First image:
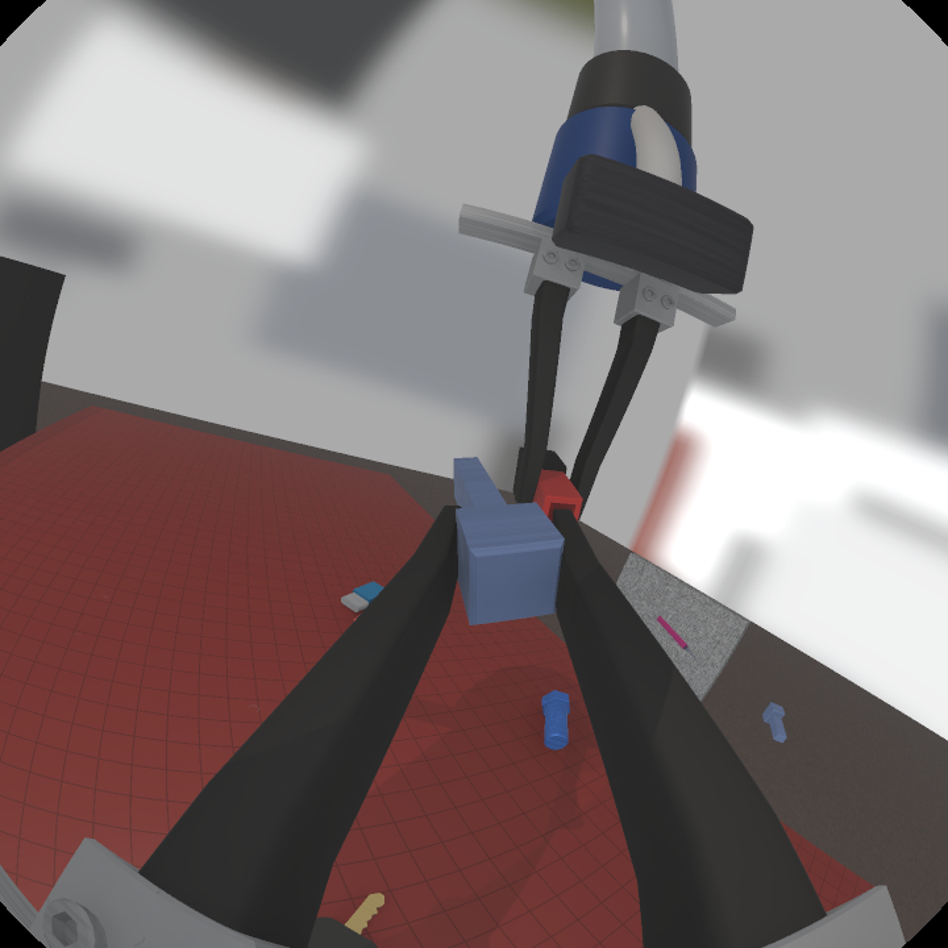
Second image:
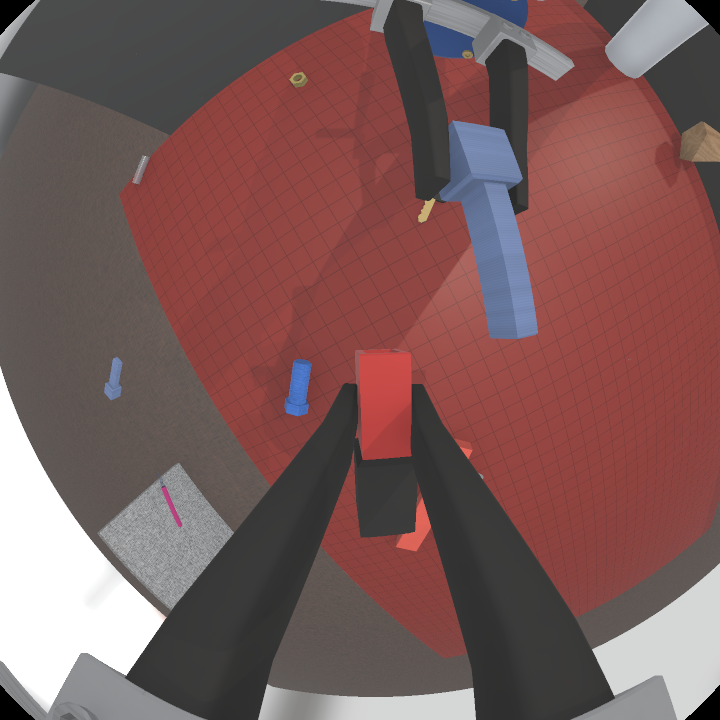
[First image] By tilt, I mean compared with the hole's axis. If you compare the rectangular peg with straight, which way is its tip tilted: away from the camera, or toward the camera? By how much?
Toward the camera, 3.3 degrees

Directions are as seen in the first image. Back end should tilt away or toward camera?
toward

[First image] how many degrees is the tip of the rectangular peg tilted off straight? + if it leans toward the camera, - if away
+3.3°

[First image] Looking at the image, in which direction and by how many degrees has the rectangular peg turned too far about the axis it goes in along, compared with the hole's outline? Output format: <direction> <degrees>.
counterclockwise 6.8

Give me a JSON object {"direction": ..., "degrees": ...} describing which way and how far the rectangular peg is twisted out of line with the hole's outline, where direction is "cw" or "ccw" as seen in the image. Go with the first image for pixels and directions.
{"direction": "ccw", "degrees": 6.8}

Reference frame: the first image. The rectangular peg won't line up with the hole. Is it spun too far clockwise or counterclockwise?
It's spun 6.8° too far counterclockwise.

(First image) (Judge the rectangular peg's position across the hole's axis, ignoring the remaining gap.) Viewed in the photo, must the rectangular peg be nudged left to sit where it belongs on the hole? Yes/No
No

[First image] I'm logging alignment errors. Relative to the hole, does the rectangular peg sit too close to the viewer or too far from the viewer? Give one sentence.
It sits too close to the viewer.

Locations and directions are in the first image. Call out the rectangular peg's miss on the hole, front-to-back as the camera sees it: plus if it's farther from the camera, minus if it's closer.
-25.8 mm

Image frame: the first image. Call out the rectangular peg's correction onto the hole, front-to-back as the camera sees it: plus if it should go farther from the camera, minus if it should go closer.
+25.8 mm

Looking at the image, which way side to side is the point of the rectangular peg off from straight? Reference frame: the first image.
Left
